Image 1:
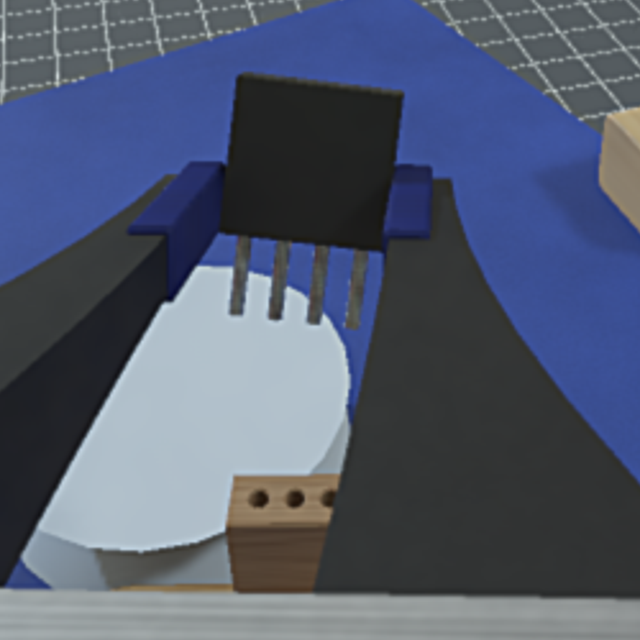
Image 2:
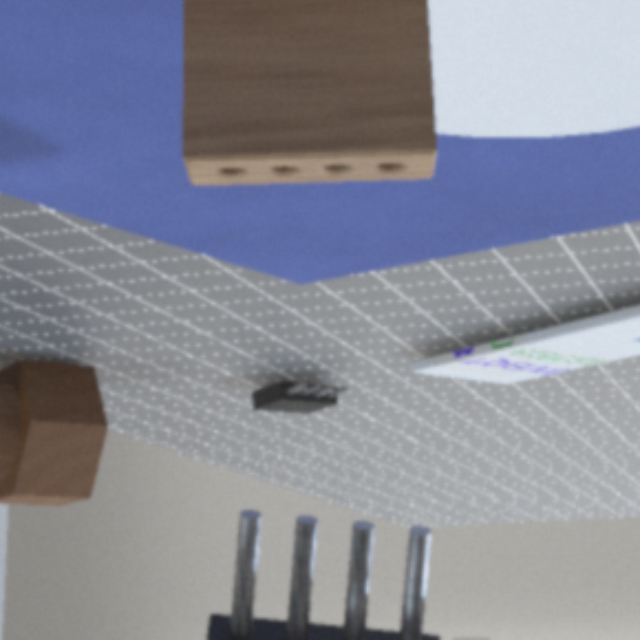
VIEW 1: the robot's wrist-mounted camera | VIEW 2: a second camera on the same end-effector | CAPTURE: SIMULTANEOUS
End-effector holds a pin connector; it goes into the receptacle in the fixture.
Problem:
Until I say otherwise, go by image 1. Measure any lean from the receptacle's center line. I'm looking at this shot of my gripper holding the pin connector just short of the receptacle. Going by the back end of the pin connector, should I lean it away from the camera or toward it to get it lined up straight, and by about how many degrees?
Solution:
Toward the camera, 27°

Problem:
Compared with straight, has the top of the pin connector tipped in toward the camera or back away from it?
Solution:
It has tipped 27 degrees back away from the camera.

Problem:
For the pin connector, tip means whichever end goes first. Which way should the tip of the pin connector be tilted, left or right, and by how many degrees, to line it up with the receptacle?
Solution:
Right, 11 degrees

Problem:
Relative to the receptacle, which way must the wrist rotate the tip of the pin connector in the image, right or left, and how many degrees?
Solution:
Right, 11 degrees

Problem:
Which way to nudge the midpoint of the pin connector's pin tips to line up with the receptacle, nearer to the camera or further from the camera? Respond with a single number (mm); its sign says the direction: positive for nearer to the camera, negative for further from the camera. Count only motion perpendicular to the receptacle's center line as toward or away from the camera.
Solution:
+3

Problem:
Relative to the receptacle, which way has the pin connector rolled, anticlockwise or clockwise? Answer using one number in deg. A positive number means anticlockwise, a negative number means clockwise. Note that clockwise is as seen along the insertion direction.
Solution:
-2
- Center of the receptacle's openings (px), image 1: (312, 498)
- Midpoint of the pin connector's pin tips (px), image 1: (294, 320)
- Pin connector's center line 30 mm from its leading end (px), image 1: (321, 93)
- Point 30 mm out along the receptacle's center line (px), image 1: (302, 348)
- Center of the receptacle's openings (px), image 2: (310, 170)
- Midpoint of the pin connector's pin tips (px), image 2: (335, 522)
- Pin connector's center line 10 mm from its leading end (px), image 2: (326, 629)
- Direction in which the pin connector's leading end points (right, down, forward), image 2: [0.08, -0.99, -0.08]
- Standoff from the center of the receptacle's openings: 32 mm
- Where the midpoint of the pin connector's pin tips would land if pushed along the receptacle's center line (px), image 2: (324, 179)
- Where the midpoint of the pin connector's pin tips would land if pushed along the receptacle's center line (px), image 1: (305, 479)
